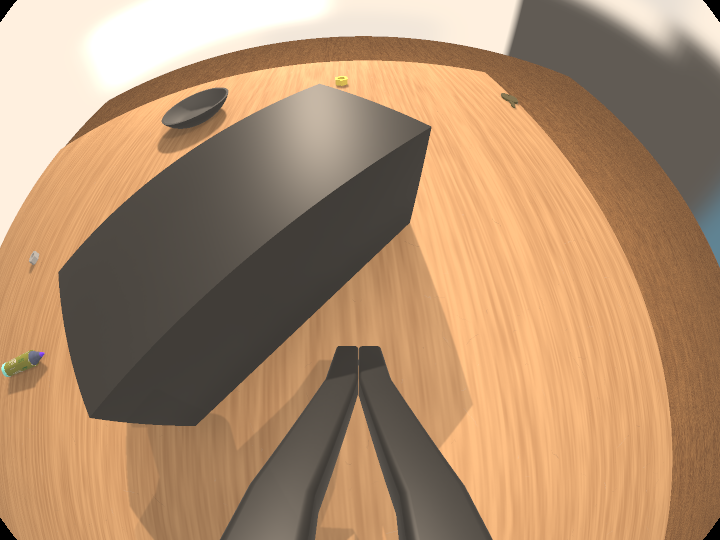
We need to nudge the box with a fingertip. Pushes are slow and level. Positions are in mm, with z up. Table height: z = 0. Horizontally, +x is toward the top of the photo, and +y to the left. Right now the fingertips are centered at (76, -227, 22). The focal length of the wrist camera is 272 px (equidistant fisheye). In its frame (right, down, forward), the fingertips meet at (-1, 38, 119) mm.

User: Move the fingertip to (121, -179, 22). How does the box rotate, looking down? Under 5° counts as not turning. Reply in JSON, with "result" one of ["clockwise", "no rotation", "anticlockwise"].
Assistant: {"result": "no rotation"}

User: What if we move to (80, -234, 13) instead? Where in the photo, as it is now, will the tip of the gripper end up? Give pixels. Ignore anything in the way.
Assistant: (371, 350)

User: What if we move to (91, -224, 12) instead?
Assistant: (350, 330)

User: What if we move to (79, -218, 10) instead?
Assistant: (340, 354)

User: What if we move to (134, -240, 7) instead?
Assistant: (379, 262)
